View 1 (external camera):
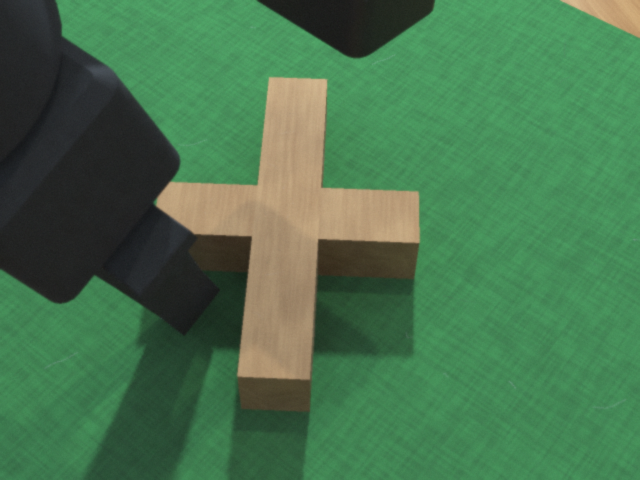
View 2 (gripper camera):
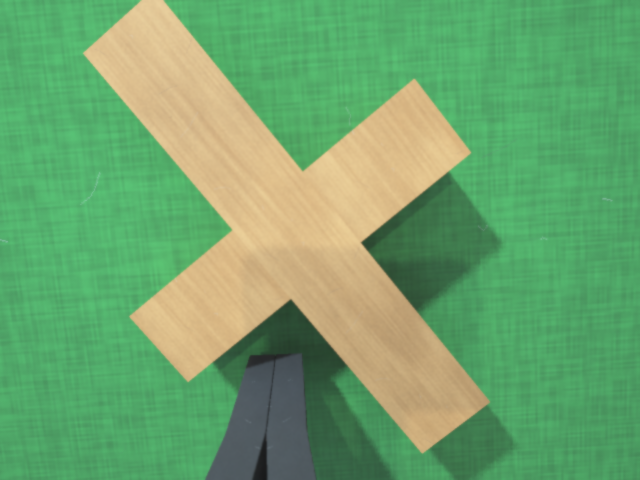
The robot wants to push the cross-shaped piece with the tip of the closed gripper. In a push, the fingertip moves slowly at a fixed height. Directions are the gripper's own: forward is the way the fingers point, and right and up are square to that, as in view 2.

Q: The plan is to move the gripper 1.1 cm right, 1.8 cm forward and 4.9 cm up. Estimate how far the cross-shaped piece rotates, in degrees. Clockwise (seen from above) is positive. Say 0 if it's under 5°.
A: 0
